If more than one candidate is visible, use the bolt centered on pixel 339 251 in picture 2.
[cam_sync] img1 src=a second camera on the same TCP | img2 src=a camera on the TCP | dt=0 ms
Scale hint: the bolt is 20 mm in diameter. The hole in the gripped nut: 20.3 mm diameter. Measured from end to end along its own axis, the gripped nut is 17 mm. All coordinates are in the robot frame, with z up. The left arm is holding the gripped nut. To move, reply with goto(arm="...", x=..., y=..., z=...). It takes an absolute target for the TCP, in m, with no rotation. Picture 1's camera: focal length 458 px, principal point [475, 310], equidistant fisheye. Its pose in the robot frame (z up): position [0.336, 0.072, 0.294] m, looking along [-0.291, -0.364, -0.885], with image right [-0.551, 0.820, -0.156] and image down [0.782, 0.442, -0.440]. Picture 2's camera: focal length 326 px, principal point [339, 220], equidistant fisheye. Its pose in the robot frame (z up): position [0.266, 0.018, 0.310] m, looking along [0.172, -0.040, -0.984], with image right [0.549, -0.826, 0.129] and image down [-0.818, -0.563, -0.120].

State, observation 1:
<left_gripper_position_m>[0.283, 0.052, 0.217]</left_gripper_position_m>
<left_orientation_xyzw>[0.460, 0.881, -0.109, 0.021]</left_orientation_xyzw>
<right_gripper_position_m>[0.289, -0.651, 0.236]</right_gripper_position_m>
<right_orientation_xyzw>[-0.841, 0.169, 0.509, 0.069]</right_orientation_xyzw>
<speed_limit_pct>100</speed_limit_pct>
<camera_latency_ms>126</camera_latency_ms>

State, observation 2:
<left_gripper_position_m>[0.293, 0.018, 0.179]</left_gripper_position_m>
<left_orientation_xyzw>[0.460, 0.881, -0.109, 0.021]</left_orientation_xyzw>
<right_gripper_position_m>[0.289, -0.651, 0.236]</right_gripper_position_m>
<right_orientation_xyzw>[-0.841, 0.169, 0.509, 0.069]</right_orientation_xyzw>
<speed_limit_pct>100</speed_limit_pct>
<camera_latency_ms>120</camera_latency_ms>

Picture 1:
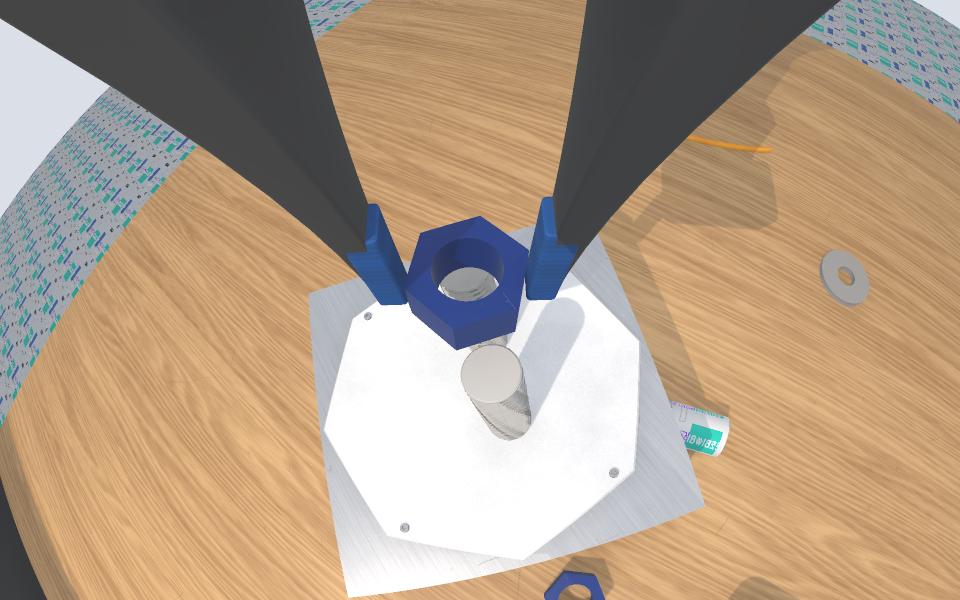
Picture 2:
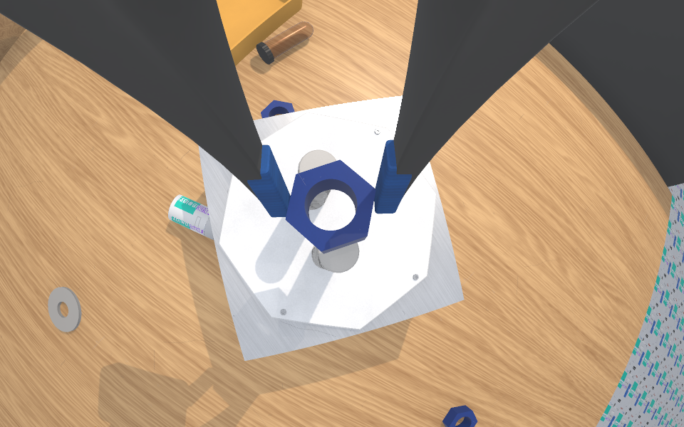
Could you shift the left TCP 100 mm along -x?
goto(arm="left", x=0.193, y=0.018, z=0.179)
